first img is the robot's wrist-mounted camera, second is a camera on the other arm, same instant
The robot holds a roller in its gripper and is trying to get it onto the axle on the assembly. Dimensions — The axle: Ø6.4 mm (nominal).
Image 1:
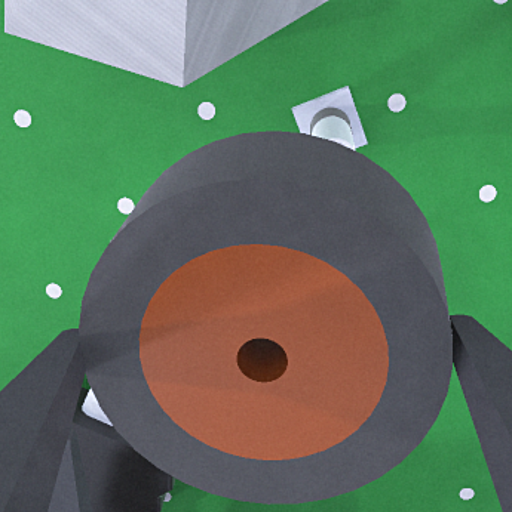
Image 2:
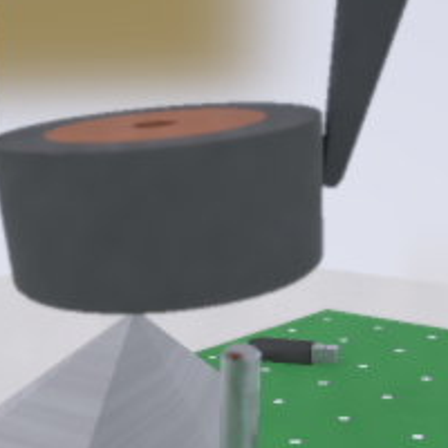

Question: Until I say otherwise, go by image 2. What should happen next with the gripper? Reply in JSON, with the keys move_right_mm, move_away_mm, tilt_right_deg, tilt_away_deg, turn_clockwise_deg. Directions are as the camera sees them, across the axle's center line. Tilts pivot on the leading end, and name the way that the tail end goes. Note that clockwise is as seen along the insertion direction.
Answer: {"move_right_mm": 11.7, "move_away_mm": -3.0, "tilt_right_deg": 5, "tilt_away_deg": 0, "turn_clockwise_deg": 0}
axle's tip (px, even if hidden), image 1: (350, 275)
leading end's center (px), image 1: (278, 289)
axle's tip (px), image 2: (241, 348)
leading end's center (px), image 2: (168, 267)
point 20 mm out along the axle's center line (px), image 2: (245, 219)
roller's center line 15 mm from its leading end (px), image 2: (158, 166)
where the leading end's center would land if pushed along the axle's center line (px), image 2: (169, 340)
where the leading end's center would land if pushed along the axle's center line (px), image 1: (279, 256)
